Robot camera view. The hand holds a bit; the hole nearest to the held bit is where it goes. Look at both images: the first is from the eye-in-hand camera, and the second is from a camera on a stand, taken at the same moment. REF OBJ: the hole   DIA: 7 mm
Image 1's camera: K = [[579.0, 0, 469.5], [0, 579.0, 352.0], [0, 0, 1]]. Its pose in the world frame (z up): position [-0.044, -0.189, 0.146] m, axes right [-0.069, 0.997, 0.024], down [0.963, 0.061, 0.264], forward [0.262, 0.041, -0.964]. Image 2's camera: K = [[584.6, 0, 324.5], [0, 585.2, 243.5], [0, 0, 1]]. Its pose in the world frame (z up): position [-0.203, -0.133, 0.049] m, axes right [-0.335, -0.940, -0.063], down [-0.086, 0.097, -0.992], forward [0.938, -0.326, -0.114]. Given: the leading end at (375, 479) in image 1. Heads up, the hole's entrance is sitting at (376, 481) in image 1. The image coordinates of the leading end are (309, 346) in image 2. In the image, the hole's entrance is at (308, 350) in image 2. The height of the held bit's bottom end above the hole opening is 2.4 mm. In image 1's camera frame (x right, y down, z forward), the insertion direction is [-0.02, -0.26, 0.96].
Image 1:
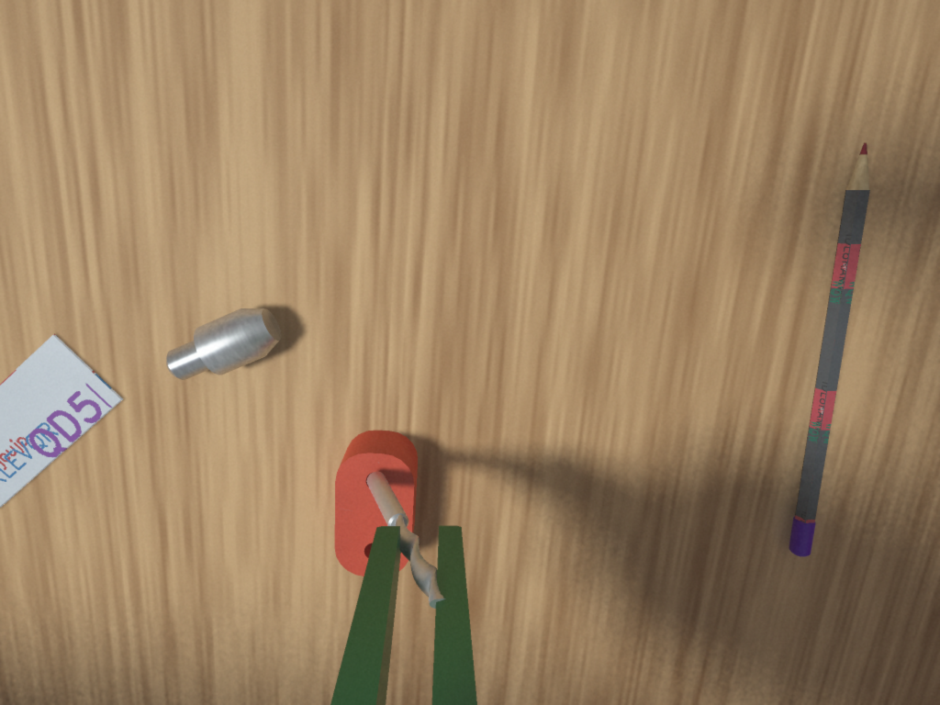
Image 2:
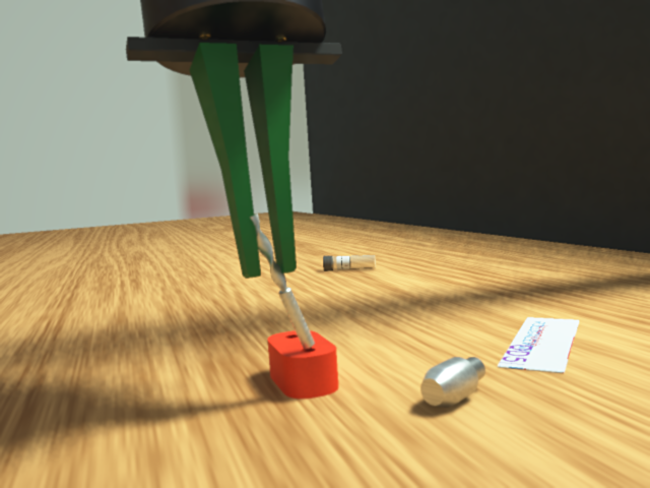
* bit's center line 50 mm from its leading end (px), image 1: (420, 564)
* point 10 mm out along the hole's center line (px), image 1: (372, 496)
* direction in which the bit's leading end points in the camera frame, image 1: [-0.37, -0.23, 0.90]
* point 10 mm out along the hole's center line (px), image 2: (306, 329)
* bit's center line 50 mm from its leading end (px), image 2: (265, 249)
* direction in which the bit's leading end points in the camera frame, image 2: [0.37, 0.89, 0.26]
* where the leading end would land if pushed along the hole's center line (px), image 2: (309, 351)
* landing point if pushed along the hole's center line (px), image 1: (376, 475)
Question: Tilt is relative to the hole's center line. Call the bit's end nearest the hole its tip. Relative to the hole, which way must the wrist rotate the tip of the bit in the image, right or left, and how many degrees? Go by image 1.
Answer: Right, 19 degrees
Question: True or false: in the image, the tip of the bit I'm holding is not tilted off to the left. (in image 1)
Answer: False
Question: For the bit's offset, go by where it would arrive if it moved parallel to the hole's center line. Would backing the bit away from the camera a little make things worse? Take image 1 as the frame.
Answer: No
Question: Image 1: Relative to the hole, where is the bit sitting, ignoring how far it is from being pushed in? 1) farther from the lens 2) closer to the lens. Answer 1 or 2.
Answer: 2
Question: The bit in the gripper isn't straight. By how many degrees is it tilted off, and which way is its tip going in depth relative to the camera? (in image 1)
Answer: 7°, tip away from the camera
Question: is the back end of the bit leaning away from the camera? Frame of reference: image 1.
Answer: no
